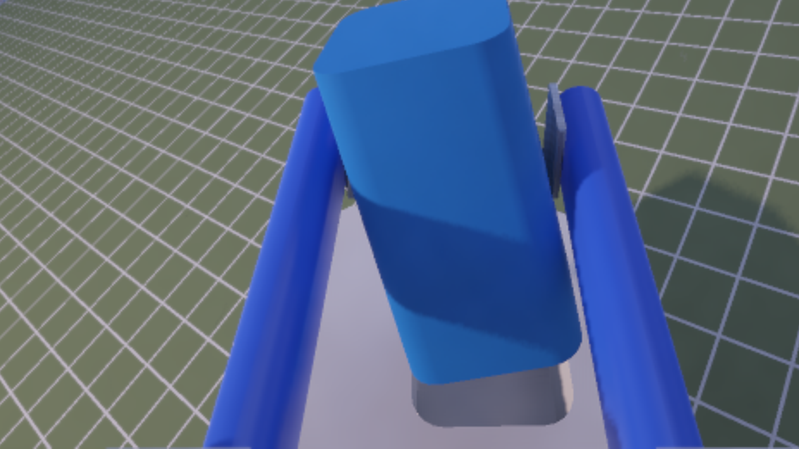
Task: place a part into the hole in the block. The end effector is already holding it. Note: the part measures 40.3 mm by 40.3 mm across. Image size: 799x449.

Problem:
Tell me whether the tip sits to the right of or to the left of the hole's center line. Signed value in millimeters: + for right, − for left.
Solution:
0.6
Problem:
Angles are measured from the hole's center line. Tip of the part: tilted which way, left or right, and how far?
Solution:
15° to the right
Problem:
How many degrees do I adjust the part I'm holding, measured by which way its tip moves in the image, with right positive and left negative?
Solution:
-15°
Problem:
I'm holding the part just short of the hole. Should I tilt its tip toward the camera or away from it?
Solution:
Away from the camera.
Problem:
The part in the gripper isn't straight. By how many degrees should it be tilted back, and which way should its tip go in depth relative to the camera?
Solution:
15°, tip away from the camera
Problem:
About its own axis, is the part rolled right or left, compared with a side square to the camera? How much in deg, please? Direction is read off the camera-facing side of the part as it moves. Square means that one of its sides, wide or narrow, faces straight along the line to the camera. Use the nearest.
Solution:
10° left
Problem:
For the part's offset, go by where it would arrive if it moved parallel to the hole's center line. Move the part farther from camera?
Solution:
Yes
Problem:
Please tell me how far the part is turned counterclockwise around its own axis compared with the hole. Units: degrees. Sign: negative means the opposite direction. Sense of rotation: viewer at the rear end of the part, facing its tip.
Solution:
-1
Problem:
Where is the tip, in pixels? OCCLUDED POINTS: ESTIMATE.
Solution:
(493, 306)
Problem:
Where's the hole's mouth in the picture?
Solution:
(489, 342)
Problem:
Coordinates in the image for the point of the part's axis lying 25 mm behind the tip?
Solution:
(470, 221)
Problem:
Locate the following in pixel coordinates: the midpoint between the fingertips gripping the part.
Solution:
(453, 117)
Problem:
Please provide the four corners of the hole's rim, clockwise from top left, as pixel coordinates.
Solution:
(415, 274), (554, 272), (578, 424), (409, 427)
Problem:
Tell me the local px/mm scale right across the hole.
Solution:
3.7
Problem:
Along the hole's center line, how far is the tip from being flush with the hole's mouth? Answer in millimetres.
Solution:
23.8 mm
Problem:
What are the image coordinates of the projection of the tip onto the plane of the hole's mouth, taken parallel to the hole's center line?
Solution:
(490, 358)
